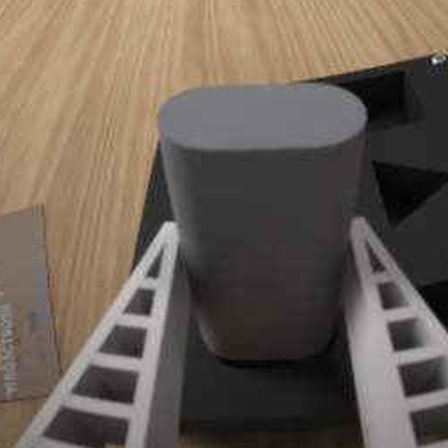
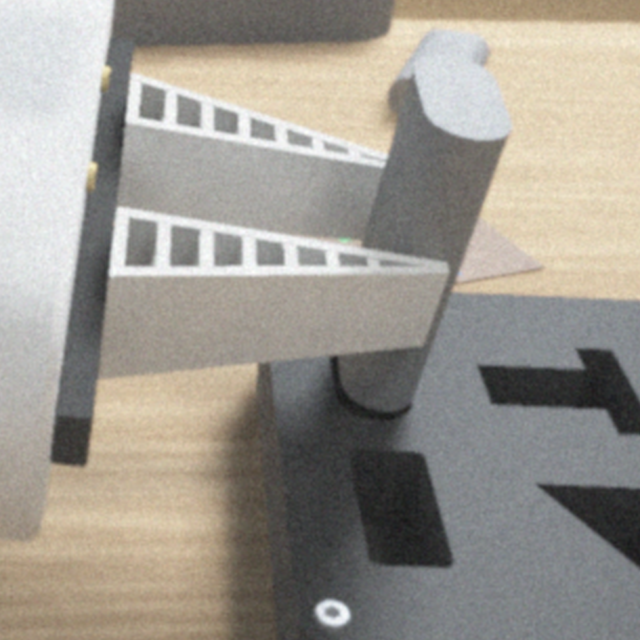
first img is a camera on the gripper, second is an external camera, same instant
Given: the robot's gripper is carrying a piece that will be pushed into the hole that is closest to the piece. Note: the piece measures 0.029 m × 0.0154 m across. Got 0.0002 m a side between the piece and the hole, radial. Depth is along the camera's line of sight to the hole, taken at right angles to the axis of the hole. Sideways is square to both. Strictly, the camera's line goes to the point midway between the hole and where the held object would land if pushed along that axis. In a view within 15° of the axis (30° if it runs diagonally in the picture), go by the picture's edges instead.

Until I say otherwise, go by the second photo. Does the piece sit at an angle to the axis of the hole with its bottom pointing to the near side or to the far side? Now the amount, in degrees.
Far side, 8 degrees

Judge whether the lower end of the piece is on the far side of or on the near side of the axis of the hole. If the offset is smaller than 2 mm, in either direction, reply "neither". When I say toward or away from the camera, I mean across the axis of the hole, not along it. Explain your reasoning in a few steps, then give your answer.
The second photo: bottom at (374, 361), hole at (369, 379)
The first photo: bottom at (267, 331), hole at (273, 338)
Let g be the gap along the axis, d the offset away from the second photo's camera, and s the offset to the right in the second photo
s ≈ 0.3 mm
In the second photo it looks 3.8 mm out along the axis: 0.83 g + 0.55 d = 3.8
In the first photo it looks -0.6 mm across the axis (right is positive): -0.83 d + 0.55 s = -0.6
Solving: g = 4.0 mm, d = 0.9 mm
Answer: neither

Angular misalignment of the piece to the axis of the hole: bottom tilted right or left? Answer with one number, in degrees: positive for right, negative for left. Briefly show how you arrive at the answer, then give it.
Bottom at (374, 361)
50 mm back along its center line: (438, 165)
If it were straight, that would be at (405, 143)
The difference has a component of 34.8 px right
At about 5.42 px/mm, that's 34.8 / 5.42 = 6.4 mm
Its rear end leans asin(6.4 / 50) = 7° that way, so its bottom points left
Answer: -7
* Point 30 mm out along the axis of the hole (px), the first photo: (247, 287)
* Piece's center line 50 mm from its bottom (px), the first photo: (263, 190)
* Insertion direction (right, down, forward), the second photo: [-0.04, 0.87, 0.48]
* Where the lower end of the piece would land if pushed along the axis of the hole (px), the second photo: (371, 377)
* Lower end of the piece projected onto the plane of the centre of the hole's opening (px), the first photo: (270, 337)
